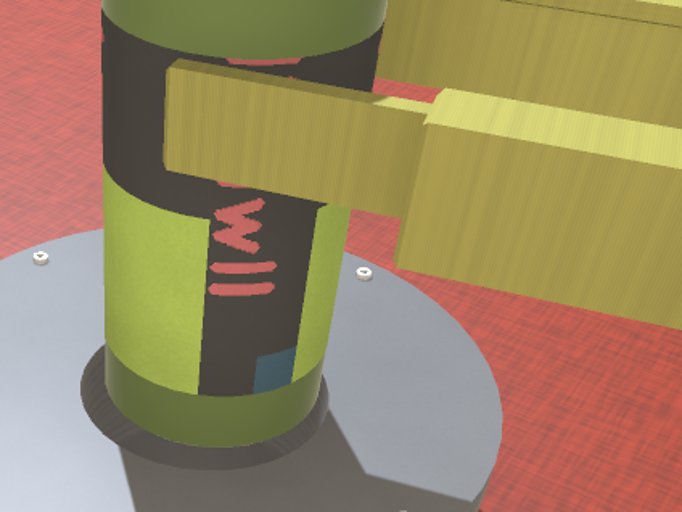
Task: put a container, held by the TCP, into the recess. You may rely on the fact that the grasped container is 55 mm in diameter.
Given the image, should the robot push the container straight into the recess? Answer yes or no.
Yes. It's lined up and straight, so push it straight in.
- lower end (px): (211, 383)
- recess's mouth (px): (204, 387)
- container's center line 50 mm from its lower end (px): (226, 201)
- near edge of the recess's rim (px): (197, 469)
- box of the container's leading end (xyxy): [113, 327, 309, 447]
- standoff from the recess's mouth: 1.8 mm
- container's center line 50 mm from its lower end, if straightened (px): (226, 201)
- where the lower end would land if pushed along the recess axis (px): (210, 389)
